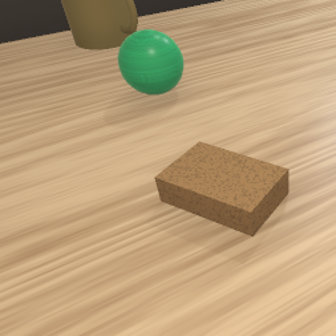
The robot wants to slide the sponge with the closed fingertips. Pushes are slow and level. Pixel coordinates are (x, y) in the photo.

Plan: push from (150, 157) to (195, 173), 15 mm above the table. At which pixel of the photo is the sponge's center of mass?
(224, 185)

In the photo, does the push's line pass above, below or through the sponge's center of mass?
Through it

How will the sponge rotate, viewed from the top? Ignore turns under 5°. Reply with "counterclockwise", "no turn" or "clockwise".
no turn
